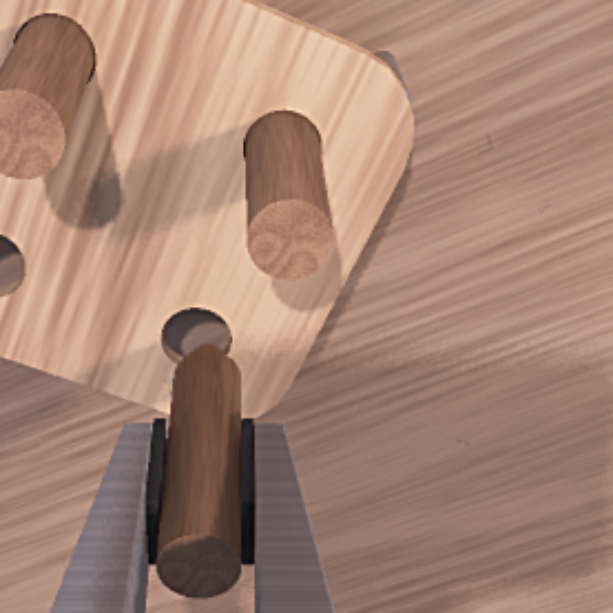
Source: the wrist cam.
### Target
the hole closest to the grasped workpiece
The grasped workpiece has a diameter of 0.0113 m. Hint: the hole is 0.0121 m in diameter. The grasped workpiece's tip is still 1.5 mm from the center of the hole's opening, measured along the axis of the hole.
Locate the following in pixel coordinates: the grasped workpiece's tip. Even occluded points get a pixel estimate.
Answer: [208, 358]

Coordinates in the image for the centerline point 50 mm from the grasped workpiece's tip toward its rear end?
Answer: [199, 553]

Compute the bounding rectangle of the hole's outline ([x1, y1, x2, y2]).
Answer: [160, 307, 231, 369]

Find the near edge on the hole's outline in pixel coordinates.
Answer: [197, 307]

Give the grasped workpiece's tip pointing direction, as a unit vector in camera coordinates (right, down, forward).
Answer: [0.00, -0.58, 0.81]

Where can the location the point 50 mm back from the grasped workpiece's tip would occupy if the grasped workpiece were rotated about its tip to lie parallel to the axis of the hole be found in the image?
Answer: [199, 553]

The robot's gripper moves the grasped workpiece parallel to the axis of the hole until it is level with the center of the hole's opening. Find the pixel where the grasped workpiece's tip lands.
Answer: [208, 353]

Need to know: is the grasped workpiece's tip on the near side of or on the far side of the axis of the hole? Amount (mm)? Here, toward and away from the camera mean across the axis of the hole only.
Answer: Far side, 2.6 mm

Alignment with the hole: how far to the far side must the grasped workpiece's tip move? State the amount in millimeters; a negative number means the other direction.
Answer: -2.6

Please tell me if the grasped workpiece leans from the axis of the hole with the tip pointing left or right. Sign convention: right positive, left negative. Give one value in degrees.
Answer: 0
